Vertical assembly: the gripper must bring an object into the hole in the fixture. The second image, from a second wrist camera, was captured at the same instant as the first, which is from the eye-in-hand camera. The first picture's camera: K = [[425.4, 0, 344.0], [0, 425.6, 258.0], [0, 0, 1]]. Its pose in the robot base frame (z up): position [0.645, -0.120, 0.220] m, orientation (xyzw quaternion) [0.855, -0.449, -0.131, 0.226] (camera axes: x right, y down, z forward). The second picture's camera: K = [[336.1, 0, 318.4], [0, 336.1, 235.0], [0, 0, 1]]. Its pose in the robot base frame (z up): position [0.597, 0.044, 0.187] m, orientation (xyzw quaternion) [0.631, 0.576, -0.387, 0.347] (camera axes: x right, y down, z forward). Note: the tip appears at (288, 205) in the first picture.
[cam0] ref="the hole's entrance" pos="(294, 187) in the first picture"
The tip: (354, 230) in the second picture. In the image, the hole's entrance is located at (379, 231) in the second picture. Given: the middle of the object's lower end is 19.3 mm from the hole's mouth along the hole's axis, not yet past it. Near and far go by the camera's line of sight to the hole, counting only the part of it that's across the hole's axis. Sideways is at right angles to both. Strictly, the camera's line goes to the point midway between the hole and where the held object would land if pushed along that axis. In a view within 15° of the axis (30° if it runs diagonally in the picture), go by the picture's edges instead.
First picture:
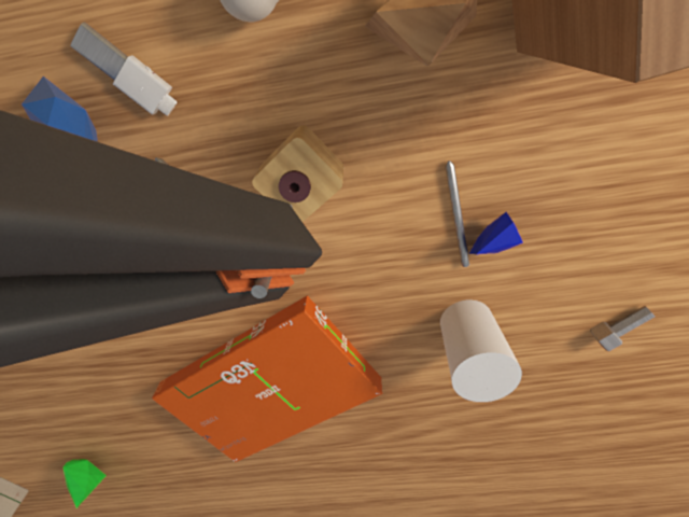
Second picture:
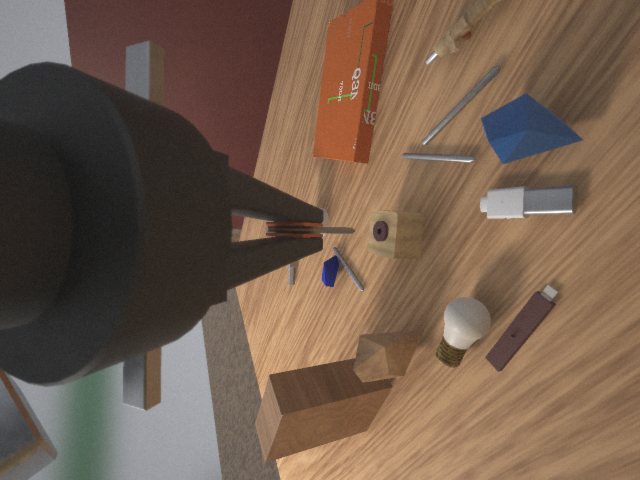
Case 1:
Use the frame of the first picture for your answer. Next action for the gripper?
It's lined up and straight, so push it straight in.
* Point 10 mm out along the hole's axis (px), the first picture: (291, 196)
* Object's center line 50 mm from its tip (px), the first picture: (264, 274)
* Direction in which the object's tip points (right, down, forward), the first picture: [0.02, -0.50, 0.86]
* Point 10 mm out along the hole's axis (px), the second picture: (366, 230)
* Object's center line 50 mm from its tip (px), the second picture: (281, 229)
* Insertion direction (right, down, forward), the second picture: [0.89, 0.01, 0.46]
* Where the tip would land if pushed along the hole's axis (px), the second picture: (379, 231)
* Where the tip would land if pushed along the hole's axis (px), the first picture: (294, 187)

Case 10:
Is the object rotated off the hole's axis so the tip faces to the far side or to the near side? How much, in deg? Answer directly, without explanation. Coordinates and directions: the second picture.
0 degrees
